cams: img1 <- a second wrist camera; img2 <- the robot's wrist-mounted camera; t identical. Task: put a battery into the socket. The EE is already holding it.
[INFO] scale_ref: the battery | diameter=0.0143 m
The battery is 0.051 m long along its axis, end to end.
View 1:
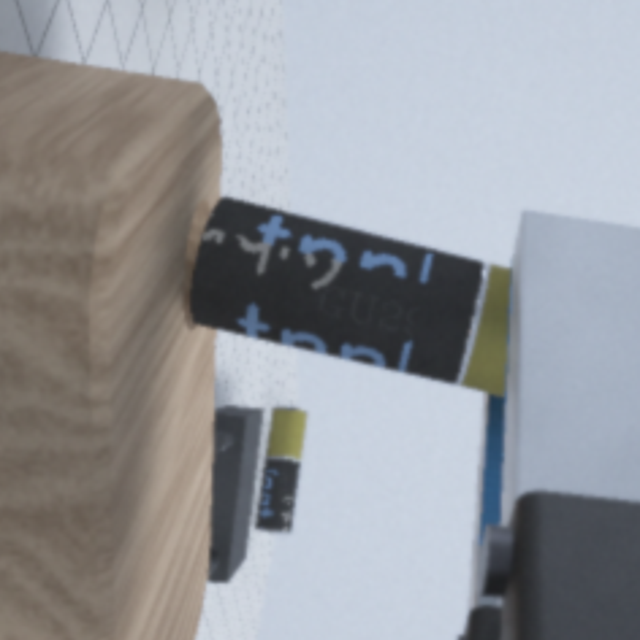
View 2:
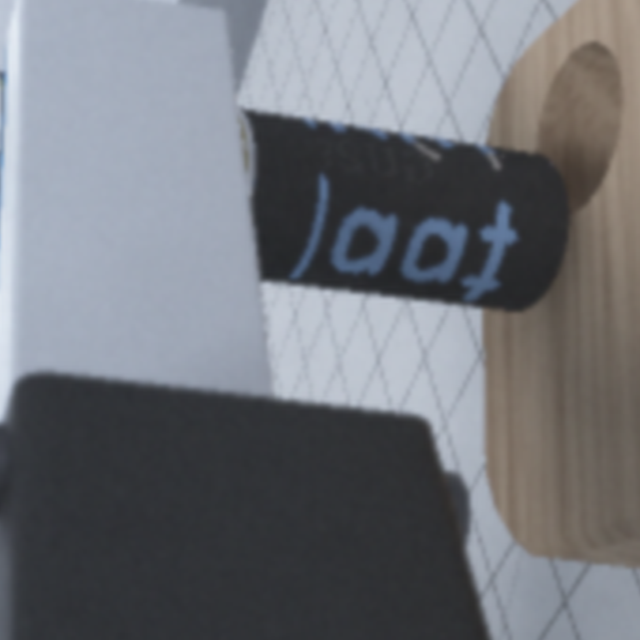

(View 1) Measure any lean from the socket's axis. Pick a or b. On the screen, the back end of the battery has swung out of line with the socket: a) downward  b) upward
a

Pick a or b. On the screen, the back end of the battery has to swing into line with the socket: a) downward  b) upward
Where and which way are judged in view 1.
b

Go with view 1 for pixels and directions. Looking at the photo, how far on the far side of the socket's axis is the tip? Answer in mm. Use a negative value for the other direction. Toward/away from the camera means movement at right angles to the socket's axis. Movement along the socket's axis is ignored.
-9.7

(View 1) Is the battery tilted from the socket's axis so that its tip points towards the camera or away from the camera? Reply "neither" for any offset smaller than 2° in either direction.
neither

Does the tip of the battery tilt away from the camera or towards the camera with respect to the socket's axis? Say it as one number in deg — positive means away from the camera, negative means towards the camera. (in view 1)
1
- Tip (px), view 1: (207, 259)
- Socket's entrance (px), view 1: (198, 265)
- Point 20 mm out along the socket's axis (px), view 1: (371, 288)
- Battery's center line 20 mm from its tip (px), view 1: (391, 304)
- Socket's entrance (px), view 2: (576, 129)
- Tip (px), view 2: (525, 232)
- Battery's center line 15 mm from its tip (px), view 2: (371, 211)
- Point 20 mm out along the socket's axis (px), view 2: (360, 93)
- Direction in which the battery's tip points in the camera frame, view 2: [0.96, 0.12, 0.25]
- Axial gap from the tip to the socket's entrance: 2.7 mm
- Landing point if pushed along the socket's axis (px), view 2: (554, 237)
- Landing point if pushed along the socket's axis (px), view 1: (181, 256)

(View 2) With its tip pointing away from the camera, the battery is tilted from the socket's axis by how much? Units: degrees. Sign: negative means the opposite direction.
6
